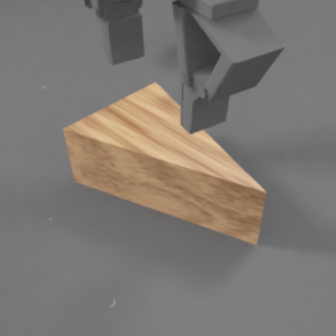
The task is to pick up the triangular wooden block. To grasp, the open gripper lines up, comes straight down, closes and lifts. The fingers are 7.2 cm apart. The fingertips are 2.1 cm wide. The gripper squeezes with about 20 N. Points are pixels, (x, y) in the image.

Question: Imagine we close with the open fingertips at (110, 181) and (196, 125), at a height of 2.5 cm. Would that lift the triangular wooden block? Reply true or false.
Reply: true
